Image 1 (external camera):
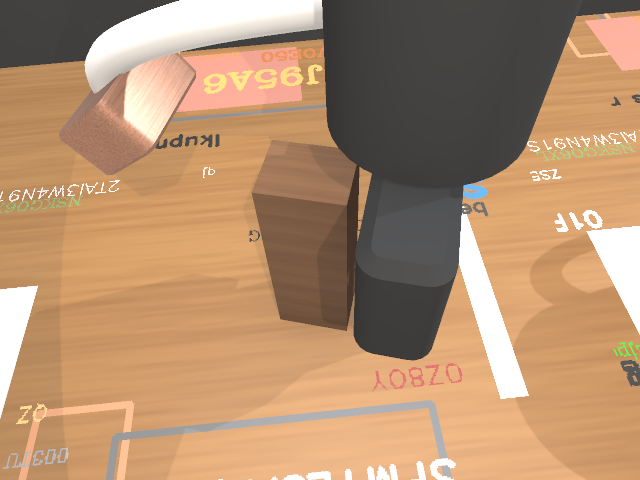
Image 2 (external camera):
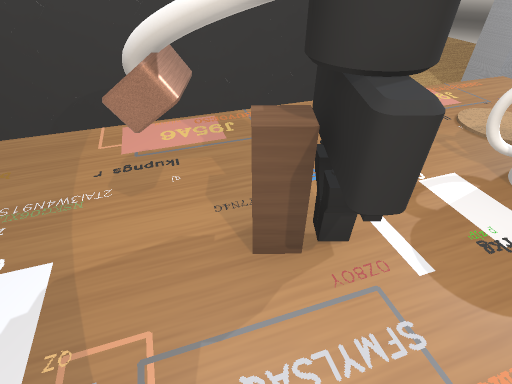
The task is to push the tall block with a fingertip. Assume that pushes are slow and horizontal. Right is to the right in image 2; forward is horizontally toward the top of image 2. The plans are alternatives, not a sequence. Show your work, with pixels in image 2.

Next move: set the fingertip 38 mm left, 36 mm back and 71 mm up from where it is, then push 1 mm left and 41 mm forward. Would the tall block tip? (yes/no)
Center of mass: (278, 186)
Path: (288, 180) to (281, 139)
The push is 79 mm up, and the edge of the base is 14 mm past the center of mass.
Tipping takes table friction over about 0.2, and most tables have more.
Answer: yes

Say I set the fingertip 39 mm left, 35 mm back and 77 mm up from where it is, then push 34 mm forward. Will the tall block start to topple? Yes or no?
Center of mass: (278, 186)
Path: (287, 168) to (281, 135)
The push is 85 mm up, and the edge of the base is 14 mm past the center of mass.
Tipping takes table friction over about 0.2, and most tables have more.
Answer: Yes

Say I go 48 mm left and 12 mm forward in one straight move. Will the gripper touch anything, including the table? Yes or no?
Path of the gripper's tip: (330, 230) to (263, 219)
Height above the table: 8 mm to 8 mm
After 9 mm, a finger hits the tall block at (304, 152).
Answer: Yes
